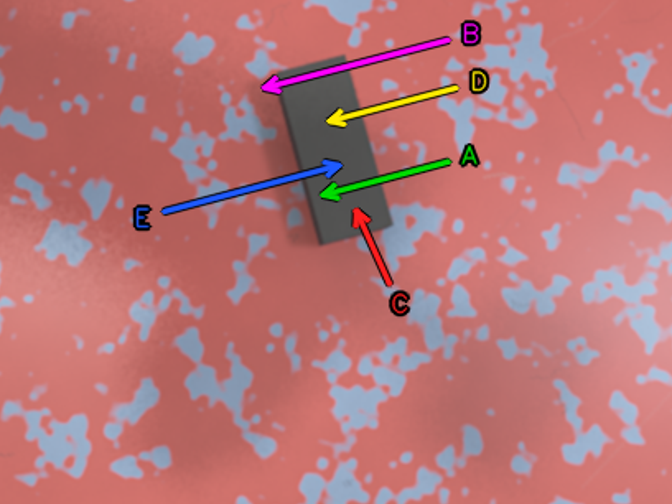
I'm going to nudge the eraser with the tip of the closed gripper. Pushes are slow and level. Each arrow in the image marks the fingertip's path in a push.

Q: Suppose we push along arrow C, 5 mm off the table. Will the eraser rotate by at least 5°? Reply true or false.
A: false
